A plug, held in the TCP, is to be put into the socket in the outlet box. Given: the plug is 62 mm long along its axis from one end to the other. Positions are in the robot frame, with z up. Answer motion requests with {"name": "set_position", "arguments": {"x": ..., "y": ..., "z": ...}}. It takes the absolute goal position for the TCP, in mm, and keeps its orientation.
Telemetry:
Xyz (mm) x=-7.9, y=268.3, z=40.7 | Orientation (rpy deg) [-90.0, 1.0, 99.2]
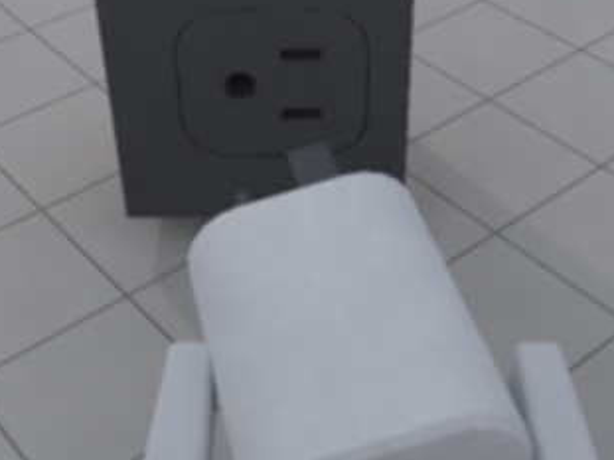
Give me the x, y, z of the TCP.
x=-7.9, y=268.3, z=40.7
